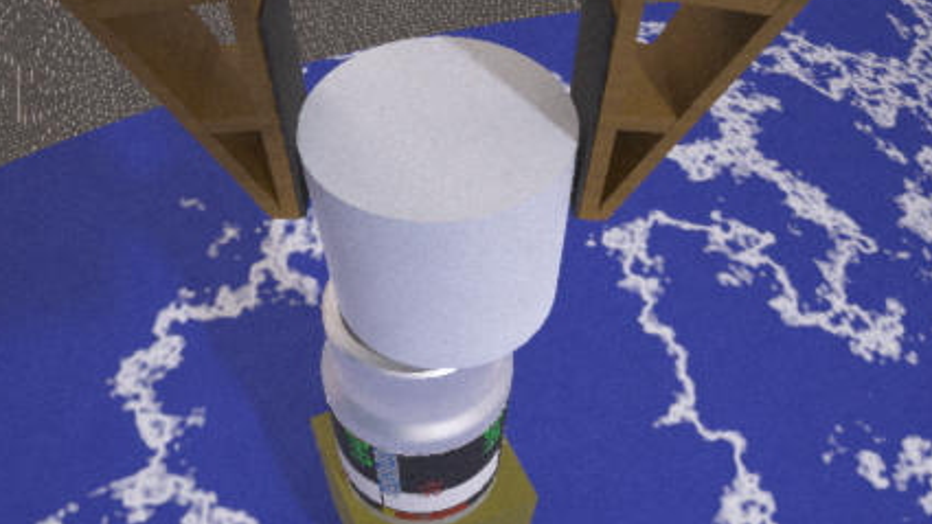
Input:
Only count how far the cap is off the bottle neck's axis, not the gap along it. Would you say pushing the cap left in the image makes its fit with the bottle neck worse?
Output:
No
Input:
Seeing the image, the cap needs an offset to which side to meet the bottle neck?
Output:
The left
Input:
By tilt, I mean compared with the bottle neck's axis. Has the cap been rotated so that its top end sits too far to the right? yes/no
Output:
no
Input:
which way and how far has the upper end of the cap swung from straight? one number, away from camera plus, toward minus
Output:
-3°
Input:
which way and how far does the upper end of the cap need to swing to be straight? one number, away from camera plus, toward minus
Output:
+3°
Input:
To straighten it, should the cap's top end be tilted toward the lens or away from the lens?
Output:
Away from the lens, 3 degrees.
